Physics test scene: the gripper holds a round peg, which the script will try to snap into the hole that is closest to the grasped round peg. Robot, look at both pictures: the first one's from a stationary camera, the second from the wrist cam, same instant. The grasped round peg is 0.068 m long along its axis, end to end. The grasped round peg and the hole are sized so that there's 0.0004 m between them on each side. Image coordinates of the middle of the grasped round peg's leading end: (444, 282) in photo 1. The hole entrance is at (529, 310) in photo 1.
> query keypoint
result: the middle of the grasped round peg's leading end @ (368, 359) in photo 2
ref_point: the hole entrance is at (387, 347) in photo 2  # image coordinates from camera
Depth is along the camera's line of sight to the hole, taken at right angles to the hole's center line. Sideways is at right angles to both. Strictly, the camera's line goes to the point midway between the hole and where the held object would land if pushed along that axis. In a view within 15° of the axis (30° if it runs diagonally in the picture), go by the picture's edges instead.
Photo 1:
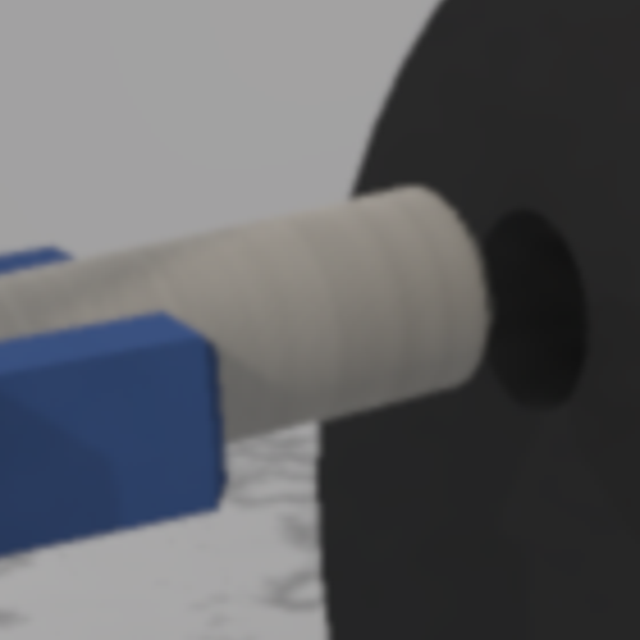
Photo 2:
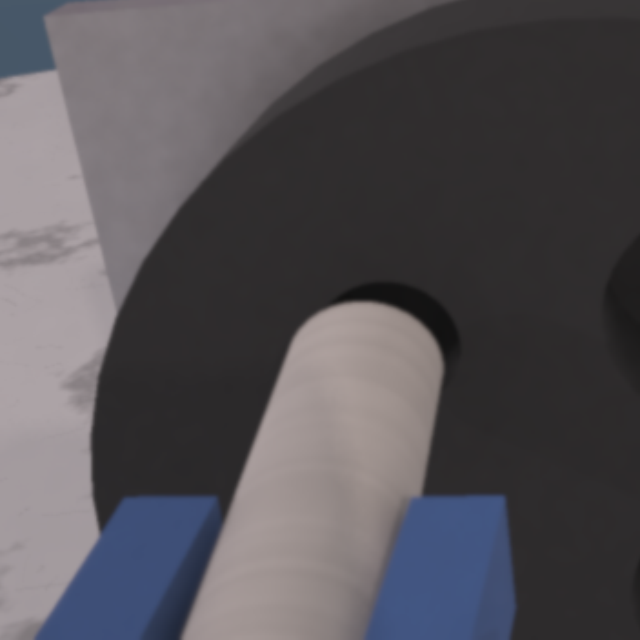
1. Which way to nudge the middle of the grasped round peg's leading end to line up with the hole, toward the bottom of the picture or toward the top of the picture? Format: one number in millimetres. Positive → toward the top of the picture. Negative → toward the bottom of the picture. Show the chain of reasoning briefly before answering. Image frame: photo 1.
Leading end at (444, 282), hole at (529, 310)
Gap along the axis ≈ 11.2 mm
Pushed straight in, it lands at (527, 273)
Its miss has a component of 37.1 px toward the top of the picture
Scale that way ≈ 8.79 px/mm
Offset = 37.1 / 8.79 = 4.2 mm
Answer: -4.2

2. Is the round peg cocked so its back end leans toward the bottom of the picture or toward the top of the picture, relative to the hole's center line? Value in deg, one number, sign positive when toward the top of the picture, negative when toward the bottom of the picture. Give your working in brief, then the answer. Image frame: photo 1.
Leading end at (444, 282)
20 mm back along its center line: (289, 319)
If it were straight, that would be at (287, 300)
The difference has a component of 19.1 px toward the bottom of the picture
At about 9.27 px/mm, that's 19.1 / 9.27 = 2.1 mm
Its back end leans asin(2.1 / 20) = 6° that way, so its leading end points toward the top of the picture
Answer: -6
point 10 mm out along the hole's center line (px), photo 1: (455, 319)
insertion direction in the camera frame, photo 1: [0.88, -0.04, 0.48]
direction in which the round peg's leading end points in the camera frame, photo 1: [0.86, -0.15, 0.48]
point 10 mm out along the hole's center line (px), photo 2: (376, 379)
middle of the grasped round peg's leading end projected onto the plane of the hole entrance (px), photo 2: (381, 324)
